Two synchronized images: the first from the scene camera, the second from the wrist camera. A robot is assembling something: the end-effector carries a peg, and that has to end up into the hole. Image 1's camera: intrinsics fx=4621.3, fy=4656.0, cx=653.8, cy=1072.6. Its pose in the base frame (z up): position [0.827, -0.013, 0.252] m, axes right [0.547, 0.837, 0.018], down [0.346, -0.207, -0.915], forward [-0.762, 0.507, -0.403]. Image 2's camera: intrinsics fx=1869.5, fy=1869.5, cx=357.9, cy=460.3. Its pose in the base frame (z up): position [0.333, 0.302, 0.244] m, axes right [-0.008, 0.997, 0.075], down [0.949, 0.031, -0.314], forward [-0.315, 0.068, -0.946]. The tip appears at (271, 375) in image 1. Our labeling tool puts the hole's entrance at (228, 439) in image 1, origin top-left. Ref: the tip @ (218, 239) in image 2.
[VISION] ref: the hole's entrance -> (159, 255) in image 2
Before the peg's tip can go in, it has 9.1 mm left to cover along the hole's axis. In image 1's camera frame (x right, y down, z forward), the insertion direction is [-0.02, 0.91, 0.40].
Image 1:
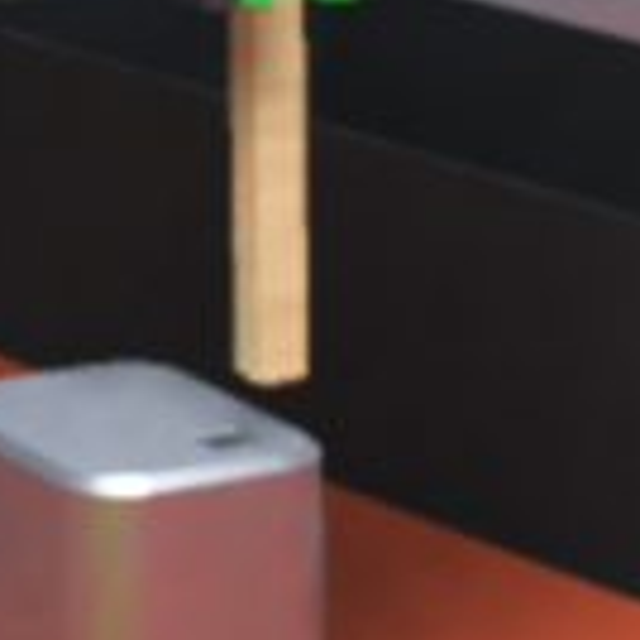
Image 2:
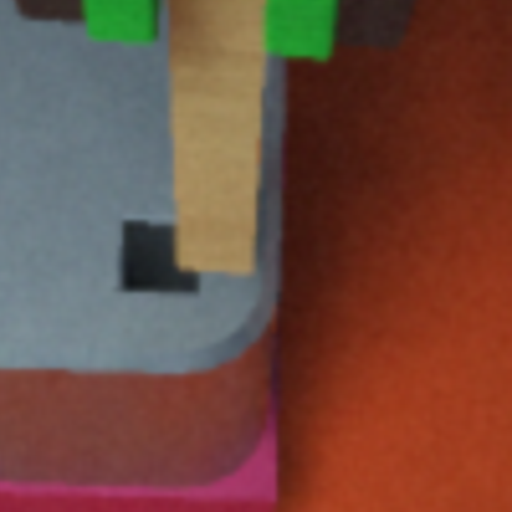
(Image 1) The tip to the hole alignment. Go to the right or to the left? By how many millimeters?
Left, 6.5 mm
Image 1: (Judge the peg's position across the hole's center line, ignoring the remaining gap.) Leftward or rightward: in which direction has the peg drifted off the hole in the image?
Rightward
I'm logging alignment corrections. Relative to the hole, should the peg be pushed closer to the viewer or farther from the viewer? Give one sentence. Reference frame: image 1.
It should be pushed closer to the viewer.
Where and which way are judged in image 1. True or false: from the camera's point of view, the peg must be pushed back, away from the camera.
False
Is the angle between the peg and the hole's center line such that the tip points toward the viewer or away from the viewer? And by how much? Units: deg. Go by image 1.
0°
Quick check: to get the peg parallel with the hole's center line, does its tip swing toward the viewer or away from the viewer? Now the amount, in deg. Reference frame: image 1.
0°
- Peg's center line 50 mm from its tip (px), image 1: (266, 25)
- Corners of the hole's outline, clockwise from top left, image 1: (190, 436), (239, 428), (265, 442), (216, 450)
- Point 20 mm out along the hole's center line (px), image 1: (225, 303)
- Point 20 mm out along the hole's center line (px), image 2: (153, 167)
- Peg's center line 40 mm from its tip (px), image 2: (219, 27)
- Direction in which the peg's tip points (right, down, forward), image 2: [-0.07, 0.31, 0.95]
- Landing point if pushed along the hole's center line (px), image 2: (217, 276)
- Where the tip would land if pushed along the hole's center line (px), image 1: (272, 437)
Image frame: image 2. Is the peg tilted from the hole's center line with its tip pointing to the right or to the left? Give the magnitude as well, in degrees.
0°
